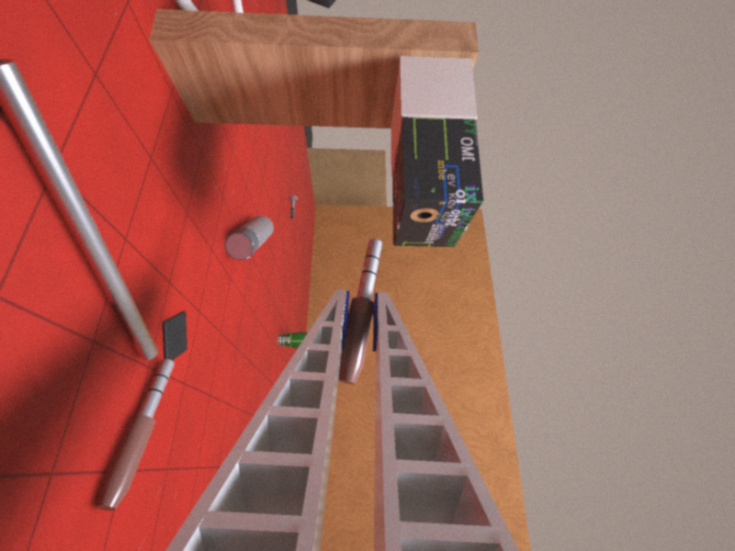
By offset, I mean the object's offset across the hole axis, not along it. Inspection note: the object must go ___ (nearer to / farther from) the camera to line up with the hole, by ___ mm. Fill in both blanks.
Nearer to, 8 mm

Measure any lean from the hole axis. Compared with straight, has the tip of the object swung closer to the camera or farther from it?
farther

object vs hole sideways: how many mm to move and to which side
22 mm, right

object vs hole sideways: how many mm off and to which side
22 mm, left

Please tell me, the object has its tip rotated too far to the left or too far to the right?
Too far to the right.

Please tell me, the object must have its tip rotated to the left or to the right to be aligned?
To the left.

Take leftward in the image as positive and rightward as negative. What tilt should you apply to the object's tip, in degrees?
10°
